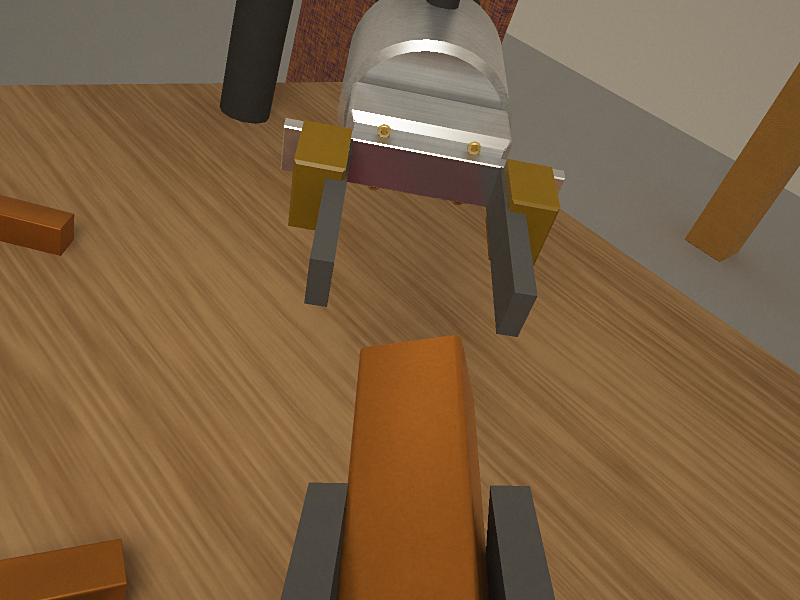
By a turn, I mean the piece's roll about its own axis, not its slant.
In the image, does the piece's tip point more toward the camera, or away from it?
away
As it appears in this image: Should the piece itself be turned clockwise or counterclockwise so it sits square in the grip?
clockwise
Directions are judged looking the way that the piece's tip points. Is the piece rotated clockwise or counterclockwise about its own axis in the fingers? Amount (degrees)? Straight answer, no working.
counterclockwise, 11.0 degrees
